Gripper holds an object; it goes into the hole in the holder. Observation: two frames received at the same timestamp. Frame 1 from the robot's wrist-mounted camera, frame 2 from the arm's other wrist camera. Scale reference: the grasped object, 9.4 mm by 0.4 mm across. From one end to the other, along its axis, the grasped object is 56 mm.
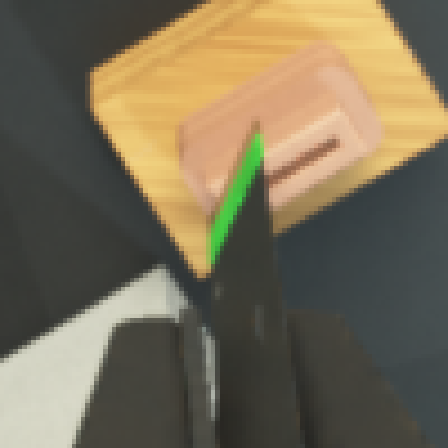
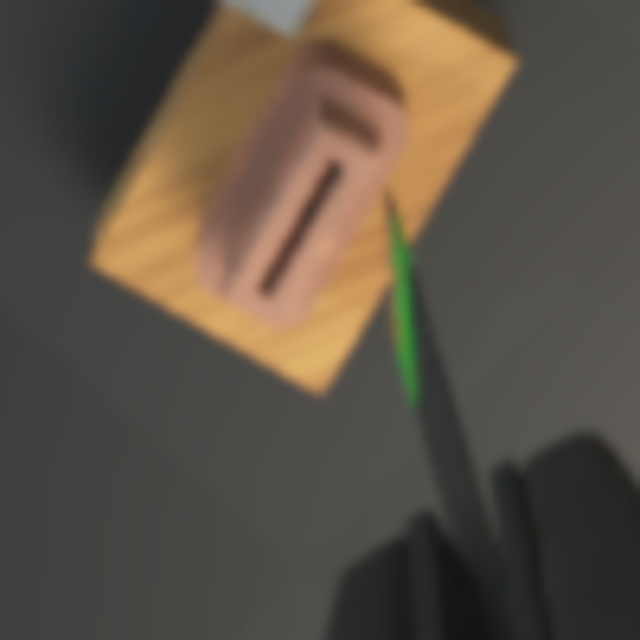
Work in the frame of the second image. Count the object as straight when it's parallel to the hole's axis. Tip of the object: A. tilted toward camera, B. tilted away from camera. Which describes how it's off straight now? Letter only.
A
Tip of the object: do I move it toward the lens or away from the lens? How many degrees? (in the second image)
Away from the lens, 3°
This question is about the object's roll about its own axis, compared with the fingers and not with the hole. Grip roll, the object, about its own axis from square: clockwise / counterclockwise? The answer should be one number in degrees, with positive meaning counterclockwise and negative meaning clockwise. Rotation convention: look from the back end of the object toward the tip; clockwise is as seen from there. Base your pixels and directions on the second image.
-29
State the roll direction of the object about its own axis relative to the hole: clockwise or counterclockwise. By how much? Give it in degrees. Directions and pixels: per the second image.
33° counterclockwise
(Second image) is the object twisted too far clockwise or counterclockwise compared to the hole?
counterclockwise
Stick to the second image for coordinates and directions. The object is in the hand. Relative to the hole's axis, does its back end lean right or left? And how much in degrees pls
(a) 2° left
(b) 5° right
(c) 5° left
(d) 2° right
b
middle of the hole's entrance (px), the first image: (287, 172)
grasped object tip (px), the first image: (233, 170)
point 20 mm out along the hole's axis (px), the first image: (318, 286)
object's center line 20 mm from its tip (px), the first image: (240, 263)
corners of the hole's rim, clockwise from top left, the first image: (234, 196), (334, 138), (341, 148), (241, 206)
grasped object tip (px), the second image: (391, 259)
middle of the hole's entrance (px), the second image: (301, 227)
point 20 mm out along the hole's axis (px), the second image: (300, 365)
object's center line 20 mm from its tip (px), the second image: (439, 428)
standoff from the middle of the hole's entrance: 5.5 mm
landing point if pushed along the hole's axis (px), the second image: (388, 225)
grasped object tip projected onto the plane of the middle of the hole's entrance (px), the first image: (228, 143)
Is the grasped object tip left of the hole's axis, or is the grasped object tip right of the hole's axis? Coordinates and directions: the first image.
left
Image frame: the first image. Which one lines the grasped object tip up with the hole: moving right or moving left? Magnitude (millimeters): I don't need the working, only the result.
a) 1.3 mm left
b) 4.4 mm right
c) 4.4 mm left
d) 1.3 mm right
b
